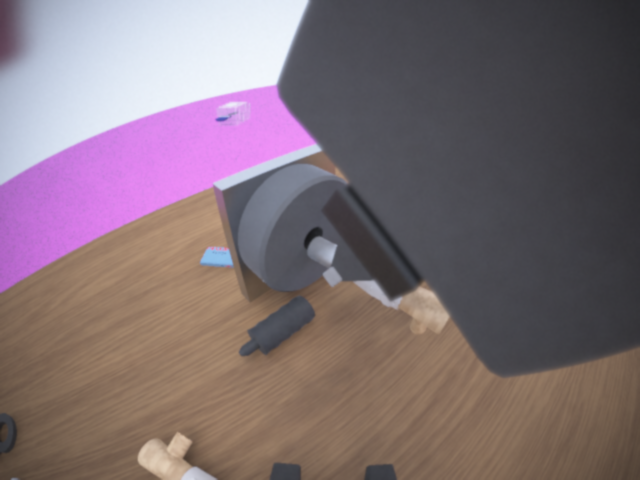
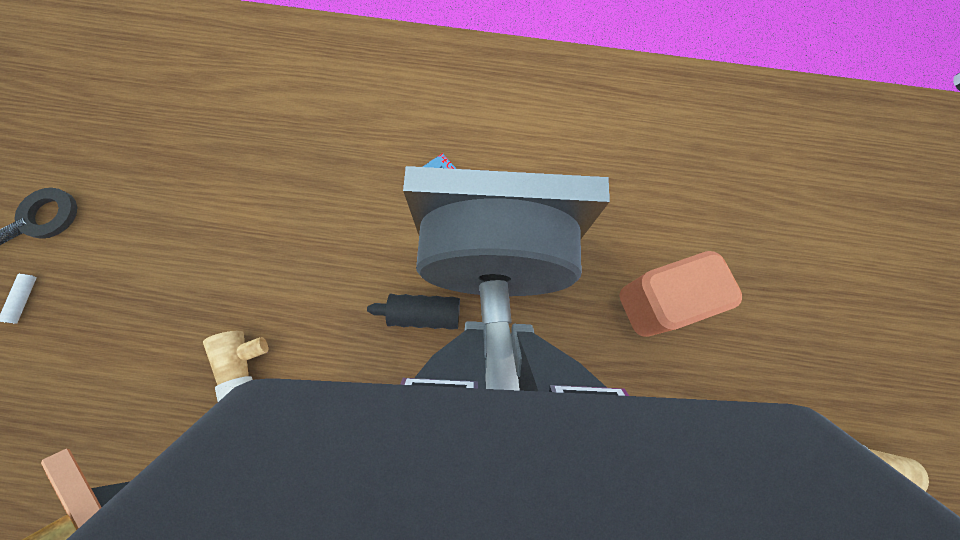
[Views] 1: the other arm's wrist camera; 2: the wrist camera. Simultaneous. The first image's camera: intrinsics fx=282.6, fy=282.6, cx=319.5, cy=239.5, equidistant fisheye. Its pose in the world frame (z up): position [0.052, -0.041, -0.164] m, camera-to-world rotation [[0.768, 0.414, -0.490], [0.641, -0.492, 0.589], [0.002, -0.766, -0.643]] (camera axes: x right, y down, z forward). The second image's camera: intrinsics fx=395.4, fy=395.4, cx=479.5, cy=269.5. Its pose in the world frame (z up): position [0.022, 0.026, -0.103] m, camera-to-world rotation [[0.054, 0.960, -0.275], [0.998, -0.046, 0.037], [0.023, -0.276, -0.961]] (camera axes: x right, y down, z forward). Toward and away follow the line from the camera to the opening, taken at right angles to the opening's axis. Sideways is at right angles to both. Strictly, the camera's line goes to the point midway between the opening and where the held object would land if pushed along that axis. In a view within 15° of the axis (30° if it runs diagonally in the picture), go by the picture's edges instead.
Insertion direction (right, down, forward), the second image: [0.05, -0.96, 0.28]

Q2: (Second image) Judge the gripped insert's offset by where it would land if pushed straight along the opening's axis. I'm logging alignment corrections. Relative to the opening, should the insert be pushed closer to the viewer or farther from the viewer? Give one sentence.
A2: It should be pushed closer to the viewer.
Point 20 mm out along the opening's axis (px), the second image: (492, 330)
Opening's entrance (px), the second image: (494, 278)
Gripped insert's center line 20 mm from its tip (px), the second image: (498, 334)
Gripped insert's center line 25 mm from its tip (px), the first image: (357, 270)
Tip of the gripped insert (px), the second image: (493, 283)
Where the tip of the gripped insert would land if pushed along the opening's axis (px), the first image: (313, 246)
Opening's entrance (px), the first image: (313, 238)
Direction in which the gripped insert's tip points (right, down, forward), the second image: [-0.08, -0.96, 0.26]
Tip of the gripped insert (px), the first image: (314, 246)
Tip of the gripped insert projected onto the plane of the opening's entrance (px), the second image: (493, 281)
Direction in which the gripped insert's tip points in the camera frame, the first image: [-0.78, -0.41, 0.47]
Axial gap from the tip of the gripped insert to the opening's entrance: 0.8 mm

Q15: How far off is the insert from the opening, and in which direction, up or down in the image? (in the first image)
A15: 3.0 mm down

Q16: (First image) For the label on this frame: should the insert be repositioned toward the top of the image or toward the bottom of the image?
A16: Top
